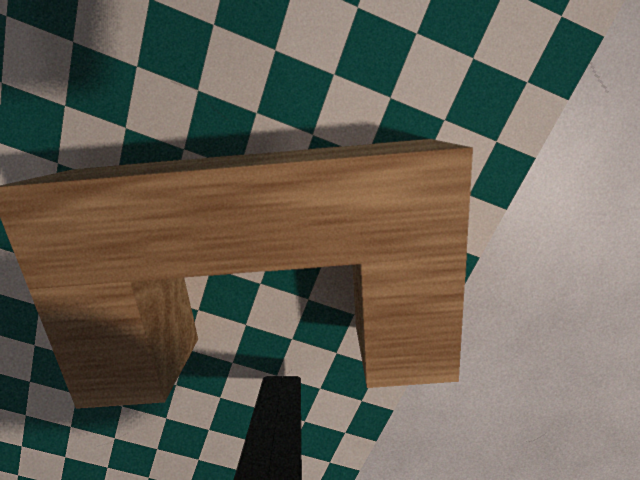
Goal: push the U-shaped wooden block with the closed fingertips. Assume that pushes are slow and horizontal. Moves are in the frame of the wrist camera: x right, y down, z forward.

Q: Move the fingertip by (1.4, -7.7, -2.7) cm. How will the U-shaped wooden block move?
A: It slides, and turns counterclockwise by about 20° (seen from above).

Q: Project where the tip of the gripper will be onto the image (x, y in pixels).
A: (330, 108)

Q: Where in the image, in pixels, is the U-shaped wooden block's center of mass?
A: (255, 251)

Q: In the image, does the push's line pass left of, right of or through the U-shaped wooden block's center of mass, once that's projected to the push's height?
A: Right of it
